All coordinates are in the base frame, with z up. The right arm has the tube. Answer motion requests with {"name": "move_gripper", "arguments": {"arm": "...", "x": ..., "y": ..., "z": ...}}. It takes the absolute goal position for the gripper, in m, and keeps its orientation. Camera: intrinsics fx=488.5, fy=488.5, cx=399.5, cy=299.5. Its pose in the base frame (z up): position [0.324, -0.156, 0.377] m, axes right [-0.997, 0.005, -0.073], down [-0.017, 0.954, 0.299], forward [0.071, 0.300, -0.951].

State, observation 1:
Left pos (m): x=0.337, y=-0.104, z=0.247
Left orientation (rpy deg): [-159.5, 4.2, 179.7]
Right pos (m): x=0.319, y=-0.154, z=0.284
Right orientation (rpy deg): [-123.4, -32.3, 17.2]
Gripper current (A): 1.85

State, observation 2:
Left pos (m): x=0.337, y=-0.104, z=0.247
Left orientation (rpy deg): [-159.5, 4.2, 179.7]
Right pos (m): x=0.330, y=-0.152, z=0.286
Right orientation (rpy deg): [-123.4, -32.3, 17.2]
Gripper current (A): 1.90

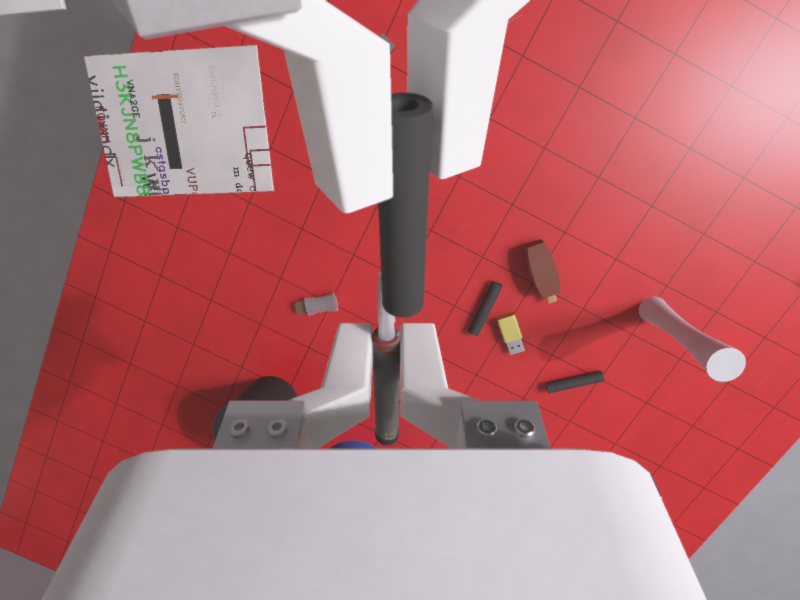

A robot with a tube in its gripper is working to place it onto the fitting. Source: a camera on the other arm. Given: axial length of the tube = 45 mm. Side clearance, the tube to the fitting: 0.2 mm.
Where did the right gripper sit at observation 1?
x=0.319, y=-0.154, z=0.284
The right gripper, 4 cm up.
{"name": "move_gripper", "arguments": {"arm": "right", "x": 0.330, "y": -0.152, "z": 0.326}}
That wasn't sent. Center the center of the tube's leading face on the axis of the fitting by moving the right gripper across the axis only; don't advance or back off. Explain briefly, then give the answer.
Now at x=0.330, y=-0.152, z=0.286
Move by x=0.005, y=-0.004, z=-0.008
x: 0.330 + 0.005 = 0.335
y: -0.152 - 0.004 = -0.156
z: 0.286 - 0.008 = 0.278
Final answer: {"name": "move_gripper", "arguments": {"arm": "right", "x": 0.335, "y": -0.156, "z": 0.278}}
